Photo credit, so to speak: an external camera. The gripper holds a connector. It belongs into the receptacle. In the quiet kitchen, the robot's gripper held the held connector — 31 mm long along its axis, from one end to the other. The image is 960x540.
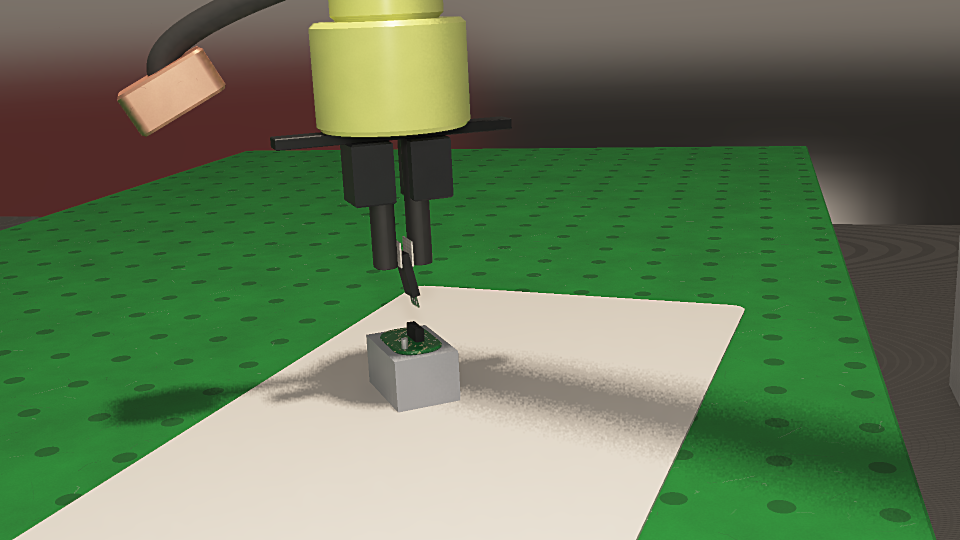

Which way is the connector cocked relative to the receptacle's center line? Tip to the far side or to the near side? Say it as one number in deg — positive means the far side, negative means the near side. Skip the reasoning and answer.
-2
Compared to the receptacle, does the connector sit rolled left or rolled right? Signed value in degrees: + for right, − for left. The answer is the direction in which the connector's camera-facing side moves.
-1
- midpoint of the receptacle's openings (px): [414, 325]
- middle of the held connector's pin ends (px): [415, 305]
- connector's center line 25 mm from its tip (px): [403, 263]
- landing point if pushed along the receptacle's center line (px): [417, 324]
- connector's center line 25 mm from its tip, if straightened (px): [413, 262]
